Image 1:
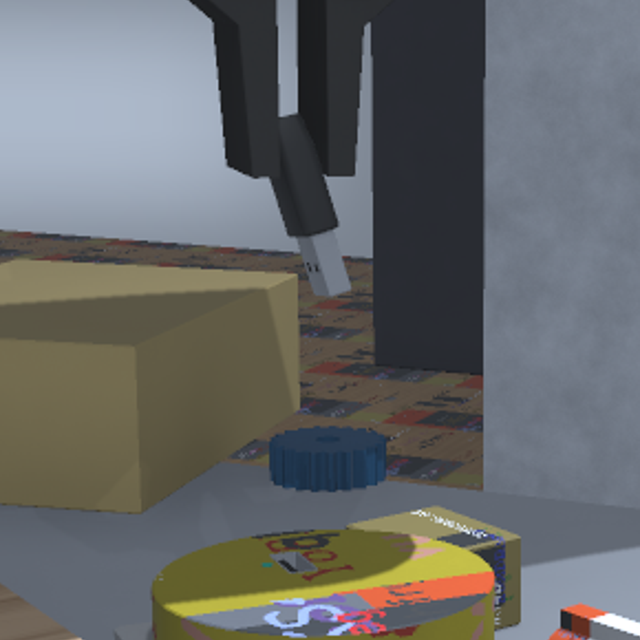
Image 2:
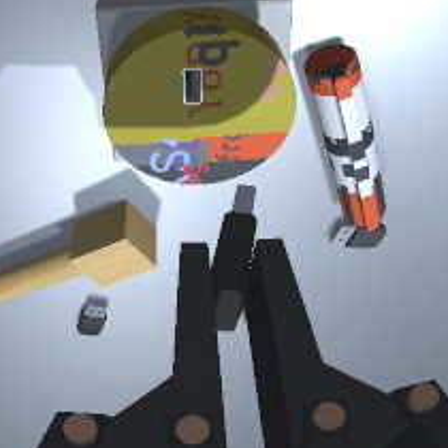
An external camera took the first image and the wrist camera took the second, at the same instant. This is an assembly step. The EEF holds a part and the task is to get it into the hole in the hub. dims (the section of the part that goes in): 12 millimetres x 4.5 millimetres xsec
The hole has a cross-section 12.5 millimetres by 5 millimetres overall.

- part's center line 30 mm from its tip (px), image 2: (225, 295)
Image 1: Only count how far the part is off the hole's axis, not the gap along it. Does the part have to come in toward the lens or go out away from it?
in
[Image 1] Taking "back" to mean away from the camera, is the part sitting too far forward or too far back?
too far back
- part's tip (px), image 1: (333, 292)
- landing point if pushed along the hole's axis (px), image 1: (336, 556)
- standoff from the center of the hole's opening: 52.7 mm
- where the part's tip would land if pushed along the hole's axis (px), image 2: (220, 84)
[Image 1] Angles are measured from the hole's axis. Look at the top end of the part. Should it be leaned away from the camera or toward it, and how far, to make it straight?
Toward the camera, 4 degrees
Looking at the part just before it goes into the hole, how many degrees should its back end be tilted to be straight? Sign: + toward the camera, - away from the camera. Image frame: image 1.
+4°
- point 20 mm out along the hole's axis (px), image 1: (291, 463)
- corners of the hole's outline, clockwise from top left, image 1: (270, 555), (295, 552), (316, 569), (291, 573)
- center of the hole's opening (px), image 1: (293, 562)
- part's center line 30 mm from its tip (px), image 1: (284, 140)
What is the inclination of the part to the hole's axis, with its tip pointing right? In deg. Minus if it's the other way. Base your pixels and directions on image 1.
17
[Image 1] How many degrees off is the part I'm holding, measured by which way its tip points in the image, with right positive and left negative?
17°
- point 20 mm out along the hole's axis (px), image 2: (197, 124)
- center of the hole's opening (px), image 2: (192, 86)
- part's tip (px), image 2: (244, 204)
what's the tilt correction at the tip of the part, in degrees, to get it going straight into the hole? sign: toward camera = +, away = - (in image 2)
+11°
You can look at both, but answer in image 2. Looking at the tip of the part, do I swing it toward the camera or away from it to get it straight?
Toward
